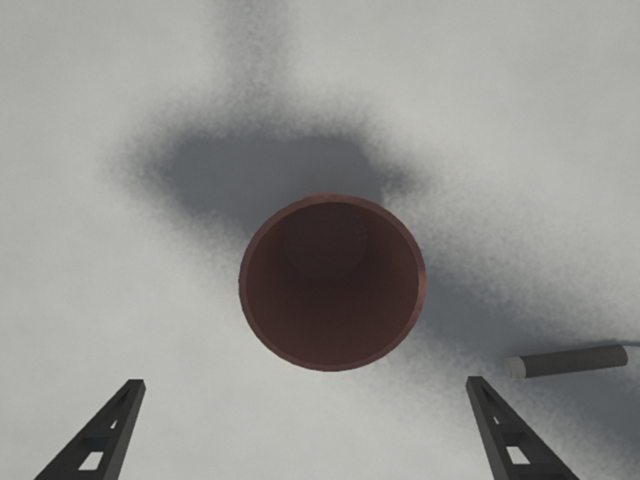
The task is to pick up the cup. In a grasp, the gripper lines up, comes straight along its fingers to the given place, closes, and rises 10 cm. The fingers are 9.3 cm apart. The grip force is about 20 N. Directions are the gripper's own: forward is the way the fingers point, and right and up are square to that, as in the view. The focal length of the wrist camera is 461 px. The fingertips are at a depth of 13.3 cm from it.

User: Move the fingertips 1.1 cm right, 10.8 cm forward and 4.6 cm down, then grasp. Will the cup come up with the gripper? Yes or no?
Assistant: Yes

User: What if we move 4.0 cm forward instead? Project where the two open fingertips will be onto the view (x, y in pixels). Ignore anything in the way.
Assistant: (177, 292) and (435, 291)

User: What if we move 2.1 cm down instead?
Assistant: (158, 426) and (453, 423)
